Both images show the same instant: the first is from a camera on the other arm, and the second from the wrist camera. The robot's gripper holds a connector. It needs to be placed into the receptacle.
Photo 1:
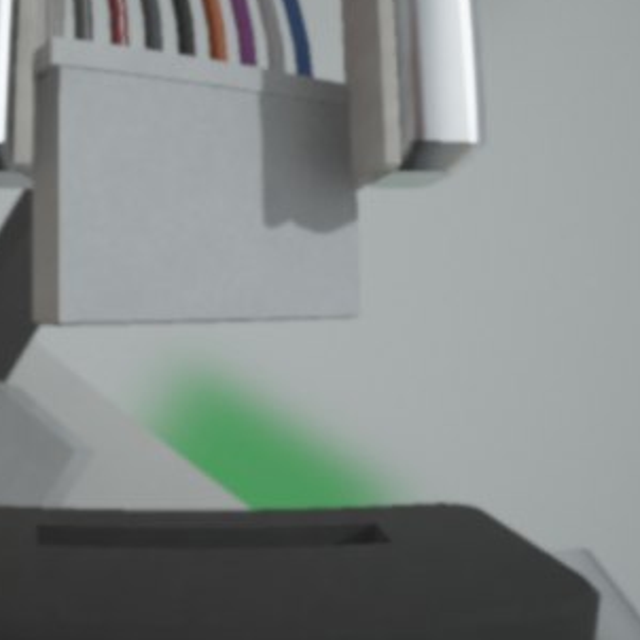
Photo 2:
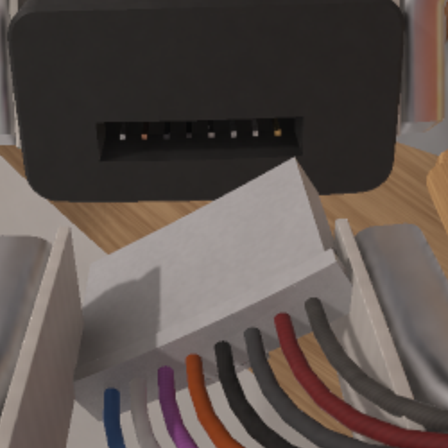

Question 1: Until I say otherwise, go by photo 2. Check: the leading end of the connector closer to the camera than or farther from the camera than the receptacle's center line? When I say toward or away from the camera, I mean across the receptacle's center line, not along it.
Farther
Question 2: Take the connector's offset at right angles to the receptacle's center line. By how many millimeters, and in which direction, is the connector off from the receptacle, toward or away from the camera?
3.0 mm away from the camera
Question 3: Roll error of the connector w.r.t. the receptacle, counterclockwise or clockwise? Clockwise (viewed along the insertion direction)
Counterclockwise
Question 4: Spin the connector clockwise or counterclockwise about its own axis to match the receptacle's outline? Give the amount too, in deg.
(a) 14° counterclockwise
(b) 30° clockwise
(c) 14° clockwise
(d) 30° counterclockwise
b
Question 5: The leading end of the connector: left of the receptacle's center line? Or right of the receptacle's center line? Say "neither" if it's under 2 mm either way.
neither
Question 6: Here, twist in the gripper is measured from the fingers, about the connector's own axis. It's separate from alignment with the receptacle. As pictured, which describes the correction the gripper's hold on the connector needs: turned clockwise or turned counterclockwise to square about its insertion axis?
It needs to be turned clockwise.
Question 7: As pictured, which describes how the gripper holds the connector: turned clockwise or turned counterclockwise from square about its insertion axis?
It's held turned counterclockwise from square.
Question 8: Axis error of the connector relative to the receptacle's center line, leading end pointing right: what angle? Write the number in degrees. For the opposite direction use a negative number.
-1
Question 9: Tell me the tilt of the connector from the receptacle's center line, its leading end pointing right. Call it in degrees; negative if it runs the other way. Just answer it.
-1
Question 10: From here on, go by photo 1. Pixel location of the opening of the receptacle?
(207, 537)
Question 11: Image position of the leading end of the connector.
(208, 322)
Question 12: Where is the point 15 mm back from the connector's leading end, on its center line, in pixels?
(205, 133)
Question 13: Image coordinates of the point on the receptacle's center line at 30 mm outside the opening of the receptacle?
(207, 144)
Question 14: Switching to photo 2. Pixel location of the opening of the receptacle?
(200, 140)
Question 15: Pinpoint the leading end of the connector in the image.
(201, 229)
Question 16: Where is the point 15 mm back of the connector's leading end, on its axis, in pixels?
(205, 315)
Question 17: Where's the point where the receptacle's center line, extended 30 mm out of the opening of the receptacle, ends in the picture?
(203, 283)
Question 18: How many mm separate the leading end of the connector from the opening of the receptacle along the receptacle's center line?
16.5 mm
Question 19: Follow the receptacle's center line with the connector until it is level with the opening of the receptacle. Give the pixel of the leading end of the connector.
(199, 160)
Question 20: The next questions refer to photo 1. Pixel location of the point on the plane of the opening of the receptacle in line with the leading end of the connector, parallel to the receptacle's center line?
(208, 527)
